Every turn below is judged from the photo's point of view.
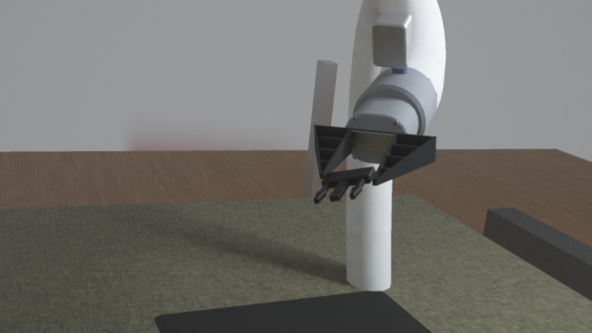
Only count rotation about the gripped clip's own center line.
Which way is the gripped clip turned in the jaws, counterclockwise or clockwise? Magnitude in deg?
counterclockwise, 15°
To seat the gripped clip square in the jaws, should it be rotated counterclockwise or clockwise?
clockwise
